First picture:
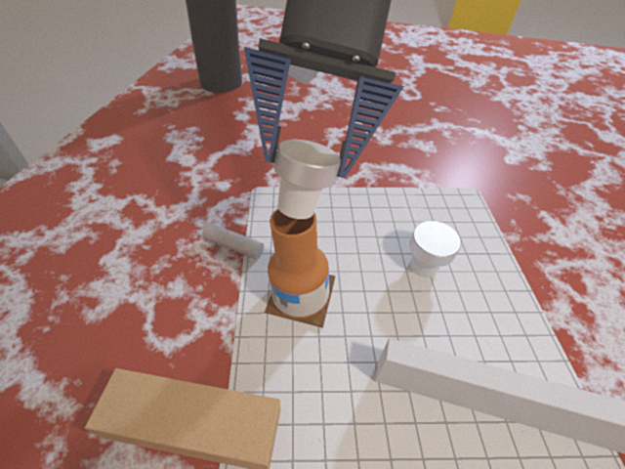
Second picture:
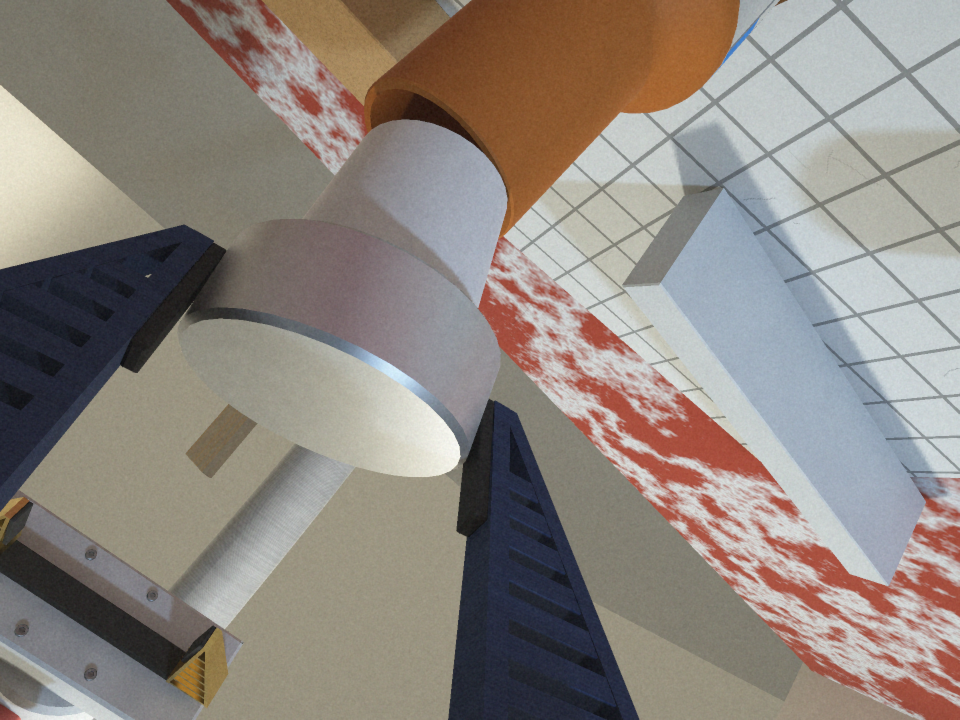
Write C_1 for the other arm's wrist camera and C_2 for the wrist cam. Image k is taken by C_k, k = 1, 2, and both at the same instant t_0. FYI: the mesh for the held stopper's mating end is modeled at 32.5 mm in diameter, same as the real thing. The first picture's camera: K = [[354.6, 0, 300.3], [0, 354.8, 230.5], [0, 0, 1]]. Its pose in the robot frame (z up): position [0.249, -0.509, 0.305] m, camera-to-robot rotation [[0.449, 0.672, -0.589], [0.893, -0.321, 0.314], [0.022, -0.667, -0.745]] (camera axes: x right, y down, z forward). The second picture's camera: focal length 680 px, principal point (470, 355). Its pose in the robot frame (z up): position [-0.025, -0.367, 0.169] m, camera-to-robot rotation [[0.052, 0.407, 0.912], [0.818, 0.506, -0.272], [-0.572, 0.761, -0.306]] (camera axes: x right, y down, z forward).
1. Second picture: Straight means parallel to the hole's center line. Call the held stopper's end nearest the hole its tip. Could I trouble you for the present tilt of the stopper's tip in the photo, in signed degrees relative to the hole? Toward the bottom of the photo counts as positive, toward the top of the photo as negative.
-15°
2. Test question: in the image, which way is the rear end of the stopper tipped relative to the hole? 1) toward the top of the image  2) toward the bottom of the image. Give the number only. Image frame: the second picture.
2
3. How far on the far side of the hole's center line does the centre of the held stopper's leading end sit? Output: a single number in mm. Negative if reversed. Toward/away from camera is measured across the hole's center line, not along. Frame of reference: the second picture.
-5.6
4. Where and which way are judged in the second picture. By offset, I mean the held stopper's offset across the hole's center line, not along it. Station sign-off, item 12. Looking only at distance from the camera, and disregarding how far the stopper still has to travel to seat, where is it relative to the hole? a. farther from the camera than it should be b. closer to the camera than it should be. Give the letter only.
b
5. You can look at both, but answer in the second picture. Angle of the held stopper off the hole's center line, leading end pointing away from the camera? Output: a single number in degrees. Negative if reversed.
+14
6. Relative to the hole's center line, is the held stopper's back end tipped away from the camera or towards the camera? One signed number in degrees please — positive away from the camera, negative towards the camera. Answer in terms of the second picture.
-14
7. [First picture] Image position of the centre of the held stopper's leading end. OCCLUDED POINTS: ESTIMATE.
(295, 208)
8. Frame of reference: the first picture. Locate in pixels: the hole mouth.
(293, 219)
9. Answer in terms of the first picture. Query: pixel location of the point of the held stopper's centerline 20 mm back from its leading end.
(301, 185)
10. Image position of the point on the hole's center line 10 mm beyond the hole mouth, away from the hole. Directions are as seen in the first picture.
(292, 209)
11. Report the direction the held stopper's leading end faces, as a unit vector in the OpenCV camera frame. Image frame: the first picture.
[-0.22, 0.81, 0.55]
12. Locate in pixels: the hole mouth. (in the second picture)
(435, 167)
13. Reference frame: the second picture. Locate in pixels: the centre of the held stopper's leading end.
(431, 185)
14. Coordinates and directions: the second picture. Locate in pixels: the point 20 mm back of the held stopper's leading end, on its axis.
(389, 269)
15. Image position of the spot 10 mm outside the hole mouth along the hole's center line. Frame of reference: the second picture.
(400, 200)
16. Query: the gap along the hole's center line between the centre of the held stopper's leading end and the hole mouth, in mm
6.1
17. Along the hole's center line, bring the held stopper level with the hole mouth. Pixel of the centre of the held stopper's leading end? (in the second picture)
(453, 164)
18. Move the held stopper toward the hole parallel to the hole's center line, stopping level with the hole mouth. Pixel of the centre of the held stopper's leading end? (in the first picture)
(296, 214)
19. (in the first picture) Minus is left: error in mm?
2.8 mm
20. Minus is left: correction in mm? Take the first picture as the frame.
-2.8 mm
